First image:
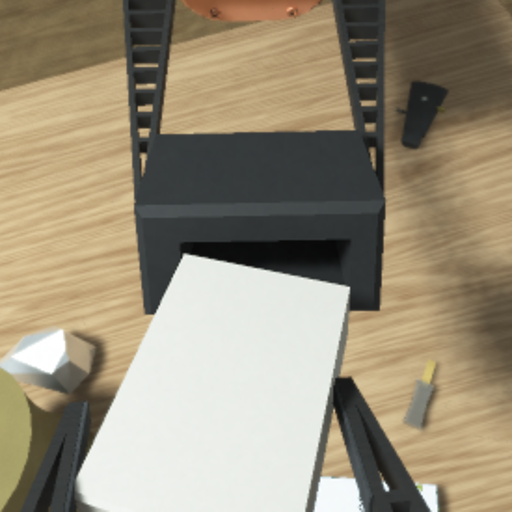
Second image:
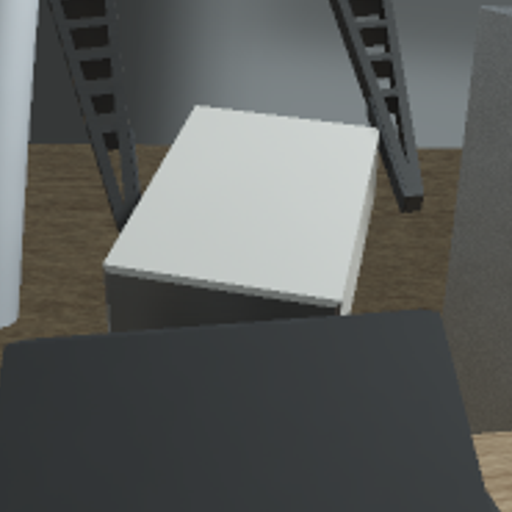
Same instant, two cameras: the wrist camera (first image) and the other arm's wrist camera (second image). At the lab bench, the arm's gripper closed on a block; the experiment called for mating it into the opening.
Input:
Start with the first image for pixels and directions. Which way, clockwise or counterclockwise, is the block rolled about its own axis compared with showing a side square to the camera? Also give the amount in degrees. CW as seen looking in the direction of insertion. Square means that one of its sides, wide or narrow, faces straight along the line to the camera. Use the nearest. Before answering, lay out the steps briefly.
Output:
Across its leading end, its midline runs from (192, 274) to (345, 306)
Square to the camera, that would run from (192, 262) to (343, 318)
So it's rolled about 14° counterclockwise
So: counterclockwise, 14 degrees
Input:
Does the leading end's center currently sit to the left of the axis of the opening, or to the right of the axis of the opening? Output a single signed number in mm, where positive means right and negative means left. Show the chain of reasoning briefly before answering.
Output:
Leading end at (266, 290), opening at (265, 273)
Gap along the axis ≈ 9.7 mm
Pushed straight in, it lands at (265, 264)
Its miss has a component of 0.0 px left
Scale that way ≈ 3.98 px/mm
Offset = 0.0 / 3.98 = 0.0 mm
So: 0.0
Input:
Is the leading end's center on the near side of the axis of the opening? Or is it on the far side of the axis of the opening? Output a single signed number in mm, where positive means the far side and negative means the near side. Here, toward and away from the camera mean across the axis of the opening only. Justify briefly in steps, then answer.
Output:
The first image: leading end at (266, 290), opening at (265, 273)
The second image: leading end at (218, 324), opening at (221, 388)
Let g be the gap along the axis, d the offset away from the first image's camera, and s the offset to the right in the first image
s ≈ 0.0 mm
In the first image it looks 3.8 mm out along the axis: 0.6 g + 0.8 d = 3.8
In the second image it looks 9.7 mm out along the axis: 0.86 g - 0.52 d + 0.01 s = 9.7
Solving: g = 9.7 mm, d = -2.6 mm
So: -2.6
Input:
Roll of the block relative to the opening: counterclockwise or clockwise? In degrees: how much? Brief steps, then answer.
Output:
Across its leading end, its midline runs from (192, 274) to (345, 306)
Matched to the opening, that would run from (192, 274) to (345, 306)
So it's rolled about 0°
So: 0 degrees
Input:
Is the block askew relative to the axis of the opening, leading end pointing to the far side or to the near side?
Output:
near side
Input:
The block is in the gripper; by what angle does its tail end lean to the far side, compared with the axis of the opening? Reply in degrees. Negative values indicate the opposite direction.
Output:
13
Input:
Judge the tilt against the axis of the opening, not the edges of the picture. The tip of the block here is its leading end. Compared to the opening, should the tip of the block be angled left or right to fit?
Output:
Left.
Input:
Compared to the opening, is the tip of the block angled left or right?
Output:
Right.
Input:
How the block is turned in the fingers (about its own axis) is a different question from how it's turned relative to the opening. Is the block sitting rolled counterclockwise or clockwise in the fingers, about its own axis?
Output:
counterclockwise
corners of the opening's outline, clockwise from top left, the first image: (179, 242), (351, 239), (349, 303), (184, 306)
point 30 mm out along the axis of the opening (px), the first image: (269, 364)
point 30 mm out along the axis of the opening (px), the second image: (214, 237)
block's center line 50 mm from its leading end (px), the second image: (281, 161)
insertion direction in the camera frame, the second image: [0.10, 0.64, -0.76]
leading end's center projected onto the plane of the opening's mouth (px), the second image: (221, 378)
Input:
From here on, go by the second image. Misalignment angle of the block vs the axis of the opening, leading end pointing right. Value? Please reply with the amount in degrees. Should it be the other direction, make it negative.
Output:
-17
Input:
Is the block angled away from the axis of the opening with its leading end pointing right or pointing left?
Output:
left
